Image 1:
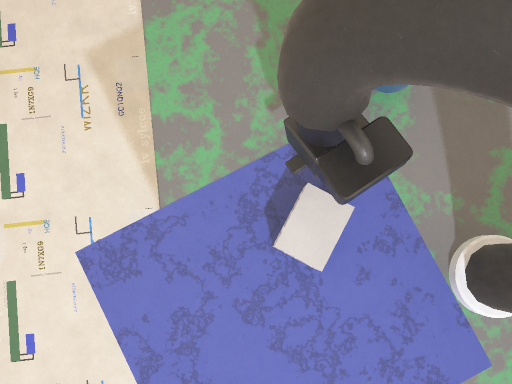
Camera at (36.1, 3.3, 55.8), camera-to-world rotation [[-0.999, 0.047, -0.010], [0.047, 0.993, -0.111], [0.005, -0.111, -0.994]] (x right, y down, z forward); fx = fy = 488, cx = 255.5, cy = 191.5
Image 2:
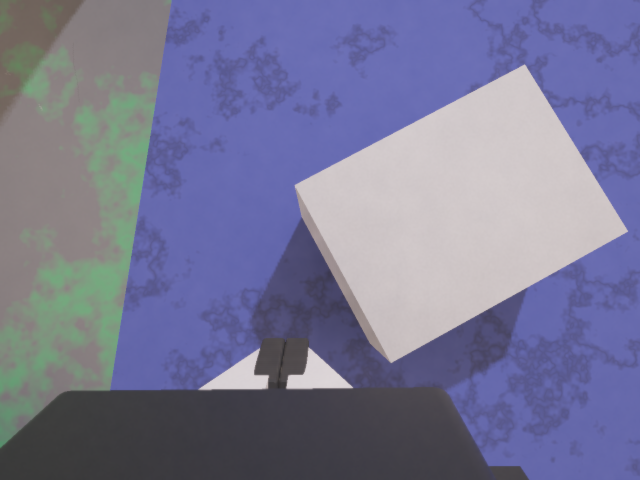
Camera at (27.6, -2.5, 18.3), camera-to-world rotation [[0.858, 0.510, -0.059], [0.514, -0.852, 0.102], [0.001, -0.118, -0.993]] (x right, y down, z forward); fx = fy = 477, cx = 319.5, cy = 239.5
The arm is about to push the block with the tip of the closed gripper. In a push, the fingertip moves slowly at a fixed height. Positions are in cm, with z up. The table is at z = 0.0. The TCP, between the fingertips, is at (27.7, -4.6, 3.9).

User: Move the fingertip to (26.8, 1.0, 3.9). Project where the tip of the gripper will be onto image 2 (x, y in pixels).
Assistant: (356, 185)

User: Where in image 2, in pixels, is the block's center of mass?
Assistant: (437, 222)

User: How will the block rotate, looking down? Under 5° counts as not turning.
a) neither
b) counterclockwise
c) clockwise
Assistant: c
